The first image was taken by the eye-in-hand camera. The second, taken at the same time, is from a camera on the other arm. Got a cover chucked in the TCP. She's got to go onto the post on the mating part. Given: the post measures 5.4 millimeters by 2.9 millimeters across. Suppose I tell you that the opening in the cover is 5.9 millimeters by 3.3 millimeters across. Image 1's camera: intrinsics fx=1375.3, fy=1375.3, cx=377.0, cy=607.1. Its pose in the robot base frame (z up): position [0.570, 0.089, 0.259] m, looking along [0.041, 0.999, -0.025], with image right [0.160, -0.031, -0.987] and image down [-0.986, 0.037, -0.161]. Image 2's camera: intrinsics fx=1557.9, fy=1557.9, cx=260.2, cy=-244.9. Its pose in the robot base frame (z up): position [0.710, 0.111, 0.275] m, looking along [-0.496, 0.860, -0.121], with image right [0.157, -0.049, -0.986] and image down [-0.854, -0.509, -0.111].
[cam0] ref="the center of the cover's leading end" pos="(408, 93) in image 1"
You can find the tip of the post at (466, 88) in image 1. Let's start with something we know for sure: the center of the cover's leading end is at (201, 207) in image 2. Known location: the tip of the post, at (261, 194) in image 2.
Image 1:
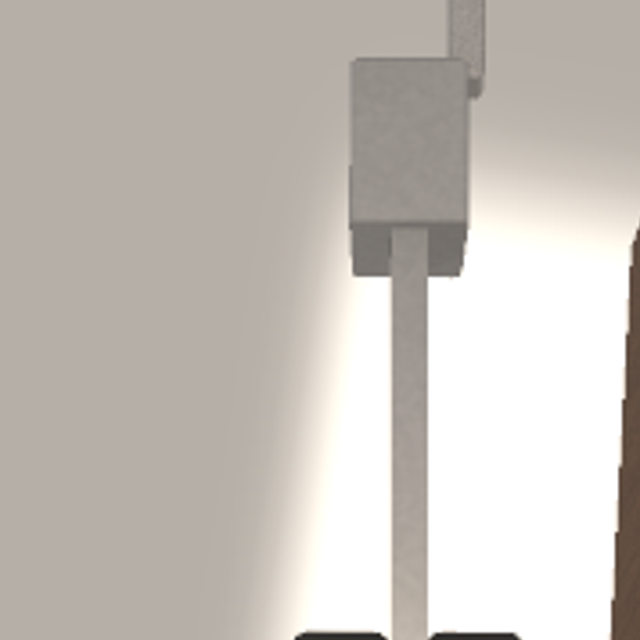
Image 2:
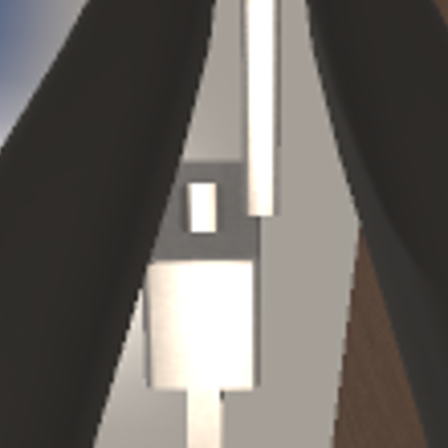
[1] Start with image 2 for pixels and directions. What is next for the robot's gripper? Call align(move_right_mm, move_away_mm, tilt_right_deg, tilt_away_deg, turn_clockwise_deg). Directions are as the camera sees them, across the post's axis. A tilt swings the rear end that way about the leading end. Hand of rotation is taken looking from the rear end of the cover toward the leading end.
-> align(4.8, 0.5, 0, 5, -2)

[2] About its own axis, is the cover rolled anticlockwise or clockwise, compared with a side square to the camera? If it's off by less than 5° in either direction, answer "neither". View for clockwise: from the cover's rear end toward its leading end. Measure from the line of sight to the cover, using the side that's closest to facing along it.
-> neither

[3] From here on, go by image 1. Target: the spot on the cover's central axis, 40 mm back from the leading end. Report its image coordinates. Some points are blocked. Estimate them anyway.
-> (407, 574)

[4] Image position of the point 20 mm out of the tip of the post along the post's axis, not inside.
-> (466, 328)

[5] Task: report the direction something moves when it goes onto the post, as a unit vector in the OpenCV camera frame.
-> [0.00, -1.00, 0.04]

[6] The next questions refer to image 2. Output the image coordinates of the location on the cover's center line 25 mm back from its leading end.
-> (206, 431)

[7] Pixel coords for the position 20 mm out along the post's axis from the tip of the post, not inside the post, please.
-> (262, 360)

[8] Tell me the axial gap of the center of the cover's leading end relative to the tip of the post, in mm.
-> 0.7 mm

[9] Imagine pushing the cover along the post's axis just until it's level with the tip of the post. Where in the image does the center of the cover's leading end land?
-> (201, 201)

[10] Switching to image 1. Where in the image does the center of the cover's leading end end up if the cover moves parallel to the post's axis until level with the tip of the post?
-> (408, 85)

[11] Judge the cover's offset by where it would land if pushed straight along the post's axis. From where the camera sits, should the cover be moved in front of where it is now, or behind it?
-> behind

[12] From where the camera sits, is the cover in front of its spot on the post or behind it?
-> in front

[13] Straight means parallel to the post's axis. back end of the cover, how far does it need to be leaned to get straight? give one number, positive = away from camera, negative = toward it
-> +5°
